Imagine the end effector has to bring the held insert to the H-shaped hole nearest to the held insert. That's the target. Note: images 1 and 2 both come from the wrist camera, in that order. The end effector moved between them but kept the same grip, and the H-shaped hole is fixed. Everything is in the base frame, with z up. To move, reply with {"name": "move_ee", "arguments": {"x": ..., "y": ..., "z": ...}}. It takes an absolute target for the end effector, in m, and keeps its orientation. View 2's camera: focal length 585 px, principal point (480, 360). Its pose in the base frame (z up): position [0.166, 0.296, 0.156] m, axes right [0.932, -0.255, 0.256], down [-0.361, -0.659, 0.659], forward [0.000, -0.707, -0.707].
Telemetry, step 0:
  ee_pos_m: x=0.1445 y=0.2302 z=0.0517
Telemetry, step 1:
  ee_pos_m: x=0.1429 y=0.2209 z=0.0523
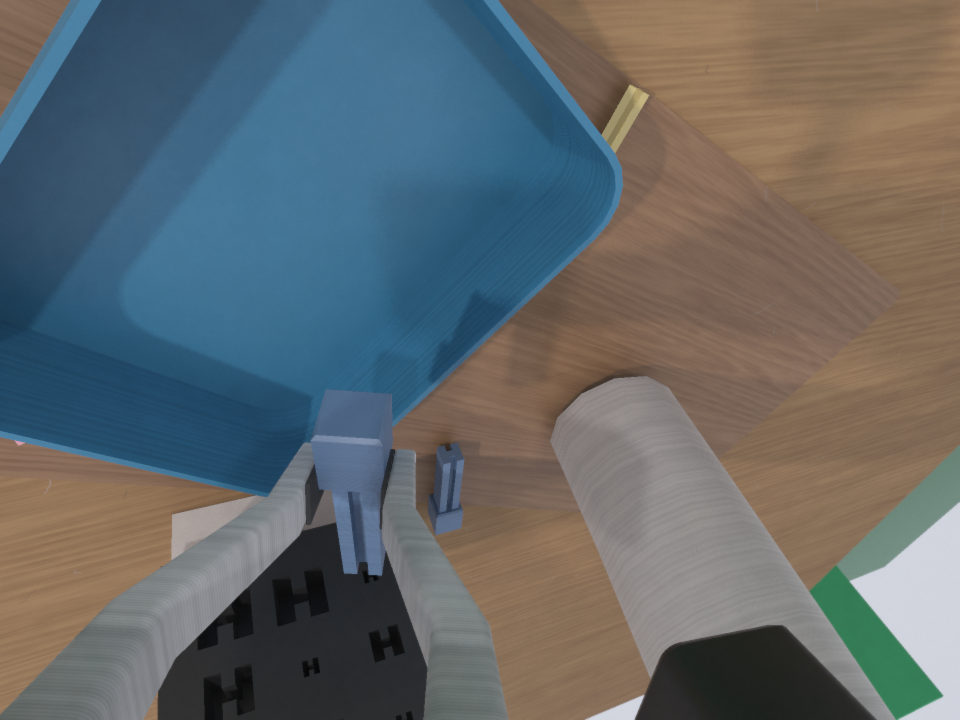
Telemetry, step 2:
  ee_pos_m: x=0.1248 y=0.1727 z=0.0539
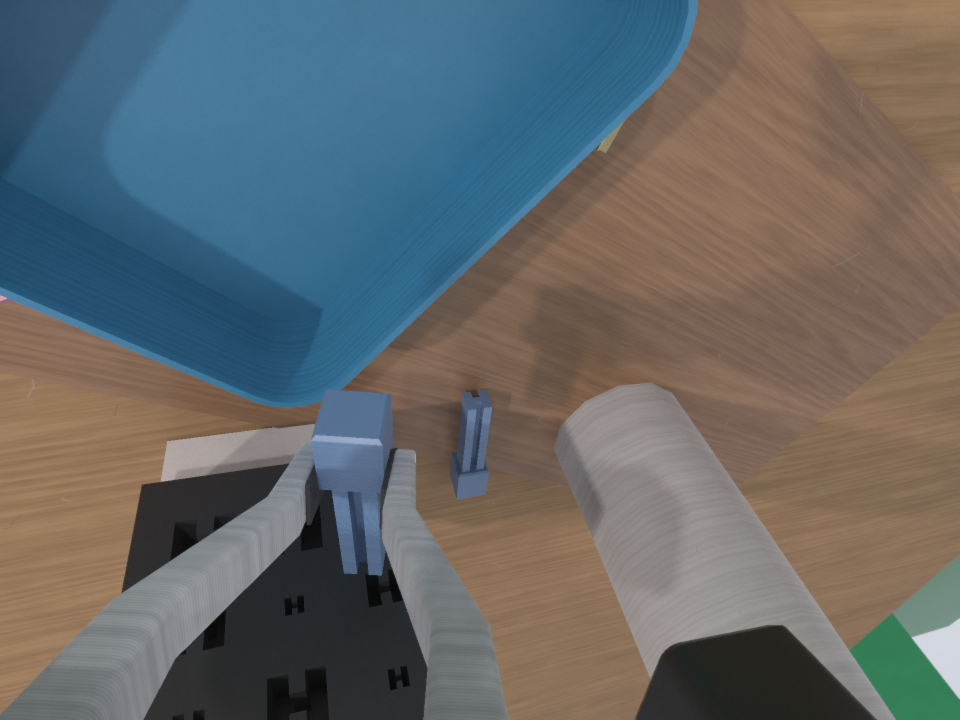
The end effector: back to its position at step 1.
{"name": "move_ee", "arguments": {"x": 0.1429, "y": 0.2209, "z": 0.0523}}
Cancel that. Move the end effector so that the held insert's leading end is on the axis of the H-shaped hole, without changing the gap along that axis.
{"name": "move_ee", "arguments": {"x": 0.1299, "y": 0.1708, "z": 0.0568}}
